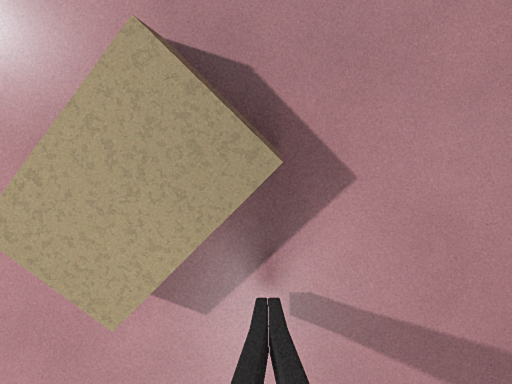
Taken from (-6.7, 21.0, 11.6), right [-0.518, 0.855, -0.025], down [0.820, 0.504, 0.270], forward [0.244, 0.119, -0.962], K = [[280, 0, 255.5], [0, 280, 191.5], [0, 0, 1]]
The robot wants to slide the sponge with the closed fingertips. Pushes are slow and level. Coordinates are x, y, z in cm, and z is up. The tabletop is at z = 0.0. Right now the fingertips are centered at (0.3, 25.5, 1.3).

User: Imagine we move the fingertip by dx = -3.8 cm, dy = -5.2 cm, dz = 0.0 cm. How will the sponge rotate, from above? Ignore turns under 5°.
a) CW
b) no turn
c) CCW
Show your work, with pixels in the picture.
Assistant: The push goes from (268, 310) to (204, 176).
In the picture, it goes mostly up.
The center of mass is at (137, 188).
The push's line passes right of the center of mass.
Pushing up, right of the center of mass, turns it counterclockwise.
Answer: c

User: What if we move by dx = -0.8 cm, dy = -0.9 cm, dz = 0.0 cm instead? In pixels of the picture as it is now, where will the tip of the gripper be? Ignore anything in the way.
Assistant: (259, 287)
